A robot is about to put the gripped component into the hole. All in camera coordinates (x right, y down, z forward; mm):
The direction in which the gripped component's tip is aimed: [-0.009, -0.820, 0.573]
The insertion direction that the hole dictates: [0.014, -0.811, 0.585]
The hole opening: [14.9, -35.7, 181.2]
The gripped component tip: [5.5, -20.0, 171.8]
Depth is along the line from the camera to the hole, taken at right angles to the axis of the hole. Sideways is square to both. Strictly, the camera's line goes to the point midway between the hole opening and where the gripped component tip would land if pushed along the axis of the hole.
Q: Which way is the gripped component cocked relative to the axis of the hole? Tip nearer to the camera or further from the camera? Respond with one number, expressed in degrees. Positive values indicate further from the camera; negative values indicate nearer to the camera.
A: -1
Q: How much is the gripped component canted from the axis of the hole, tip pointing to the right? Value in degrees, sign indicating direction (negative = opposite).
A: -1
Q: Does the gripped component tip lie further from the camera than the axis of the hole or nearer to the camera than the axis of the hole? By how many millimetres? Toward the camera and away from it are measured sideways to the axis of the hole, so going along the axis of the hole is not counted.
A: Further, 0.9 mm
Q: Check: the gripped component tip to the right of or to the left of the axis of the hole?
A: Left
